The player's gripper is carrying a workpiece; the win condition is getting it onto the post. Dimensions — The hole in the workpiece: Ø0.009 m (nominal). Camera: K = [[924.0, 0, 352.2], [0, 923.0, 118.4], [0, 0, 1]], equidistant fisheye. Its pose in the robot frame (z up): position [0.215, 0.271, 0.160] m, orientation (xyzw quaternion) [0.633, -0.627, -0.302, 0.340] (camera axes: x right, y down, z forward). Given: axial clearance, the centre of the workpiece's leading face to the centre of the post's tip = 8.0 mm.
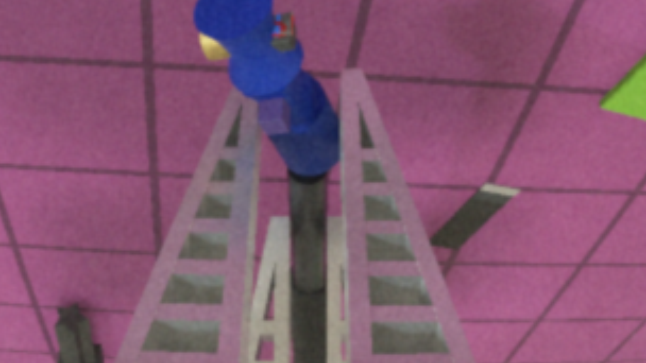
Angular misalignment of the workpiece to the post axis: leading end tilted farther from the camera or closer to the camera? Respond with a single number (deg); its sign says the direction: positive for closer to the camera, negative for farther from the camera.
1
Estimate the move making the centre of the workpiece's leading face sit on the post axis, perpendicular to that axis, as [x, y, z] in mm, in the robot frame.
[0.0, 1.4, -0.2]
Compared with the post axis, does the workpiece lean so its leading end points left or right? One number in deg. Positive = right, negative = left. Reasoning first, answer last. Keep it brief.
Leading end at [314, 146]
30 mm back along its center line: [261, 54]
If it were straight, that would be at [314, 51]
The difference has a component of 53.5 px left
At about 6.14 px/mm, that's 53.5 / 6.14 = 8.7 mm
Its rear end leans asin(8.7 / 30) = 17° that way, so its leading end points right
Final answer: 17
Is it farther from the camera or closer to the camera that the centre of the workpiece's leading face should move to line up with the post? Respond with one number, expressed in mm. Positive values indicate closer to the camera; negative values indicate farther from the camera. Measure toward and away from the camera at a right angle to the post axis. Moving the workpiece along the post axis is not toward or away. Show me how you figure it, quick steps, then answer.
Leading end at [314, 146], post at [307, 166]
Gap along the axis ≈ 8.0 mm
Pushed straight on, it lands at [314, 167]
Its miss has a component of 0.8 px closer to the camera
Scale that way ≈ 4.42 px/mm
Offset = 0.8 / 4.42 = 0.2 mm
Final answer: -0.2
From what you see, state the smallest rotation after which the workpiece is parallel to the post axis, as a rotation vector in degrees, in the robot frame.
[1, -1, -17]
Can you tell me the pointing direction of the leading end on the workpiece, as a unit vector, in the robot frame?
[-0.96, -0.29, -0.04]
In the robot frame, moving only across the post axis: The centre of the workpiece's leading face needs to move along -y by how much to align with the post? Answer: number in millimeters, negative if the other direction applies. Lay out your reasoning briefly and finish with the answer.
Move right ≈ -1.4 mm, along [0.00, -1.00, 0.01]
Move farther from the camera ≈ 0.2 mm, along [0.06, -0.01, -1.00]
y: -1.4 × -1.0 + 0.2 × -0.01 = 1.4 mm
Final answer: -1.4
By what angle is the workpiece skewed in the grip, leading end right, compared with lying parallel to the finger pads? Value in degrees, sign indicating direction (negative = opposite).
17
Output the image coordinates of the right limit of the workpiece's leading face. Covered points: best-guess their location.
[347, 140]
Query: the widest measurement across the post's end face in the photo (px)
42
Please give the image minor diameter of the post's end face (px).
37
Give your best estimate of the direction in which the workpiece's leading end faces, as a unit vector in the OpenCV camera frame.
[0.26, 0.52, 0.81]
